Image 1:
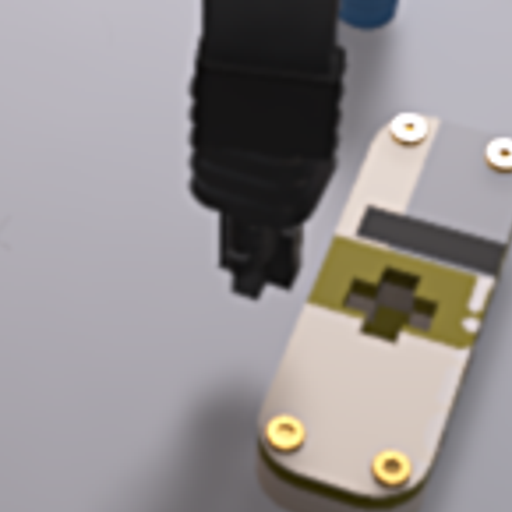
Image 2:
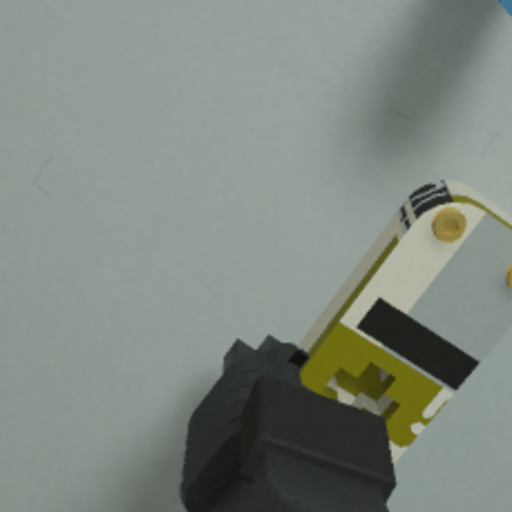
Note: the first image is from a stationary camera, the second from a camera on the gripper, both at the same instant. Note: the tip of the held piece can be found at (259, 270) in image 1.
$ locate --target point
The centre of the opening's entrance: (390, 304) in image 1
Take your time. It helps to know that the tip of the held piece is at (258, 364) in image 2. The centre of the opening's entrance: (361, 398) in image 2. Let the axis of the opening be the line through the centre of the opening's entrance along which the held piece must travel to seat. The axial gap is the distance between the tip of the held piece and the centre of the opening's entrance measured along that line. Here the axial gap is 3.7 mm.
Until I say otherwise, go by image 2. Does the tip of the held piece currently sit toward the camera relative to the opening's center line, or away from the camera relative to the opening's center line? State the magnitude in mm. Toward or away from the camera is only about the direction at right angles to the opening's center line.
11.3 mm toward
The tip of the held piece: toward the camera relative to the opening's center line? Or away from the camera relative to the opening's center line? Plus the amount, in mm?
11.3 mm toward
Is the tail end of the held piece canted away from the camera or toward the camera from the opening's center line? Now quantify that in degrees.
2 deg toward
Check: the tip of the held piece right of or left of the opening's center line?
Left
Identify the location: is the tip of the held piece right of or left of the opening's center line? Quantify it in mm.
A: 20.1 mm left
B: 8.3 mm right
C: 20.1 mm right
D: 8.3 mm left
A
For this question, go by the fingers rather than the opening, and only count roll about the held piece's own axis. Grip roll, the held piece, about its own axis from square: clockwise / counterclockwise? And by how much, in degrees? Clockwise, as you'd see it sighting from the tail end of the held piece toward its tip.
14 deg clockwise
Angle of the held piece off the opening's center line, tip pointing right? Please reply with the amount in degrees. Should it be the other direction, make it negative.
0
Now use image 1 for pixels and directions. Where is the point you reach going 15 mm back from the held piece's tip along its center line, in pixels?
(261, 214)
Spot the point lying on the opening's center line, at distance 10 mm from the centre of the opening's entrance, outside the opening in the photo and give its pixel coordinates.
(395, 270)
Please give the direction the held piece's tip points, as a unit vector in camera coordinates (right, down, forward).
[0.06, 0.63, 0.77]
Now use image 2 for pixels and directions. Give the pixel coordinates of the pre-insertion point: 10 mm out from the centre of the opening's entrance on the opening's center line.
(364, 421)
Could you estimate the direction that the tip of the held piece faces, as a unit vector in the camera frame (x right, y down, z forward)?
[0.00, -0.54, 0.84]
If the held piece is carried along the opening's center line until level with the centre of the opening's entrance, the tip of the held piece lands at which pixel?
(258, 356)
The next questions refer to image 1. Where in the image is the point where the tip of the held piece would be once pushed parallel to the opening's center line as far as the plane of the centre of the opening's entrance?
(258, 283)
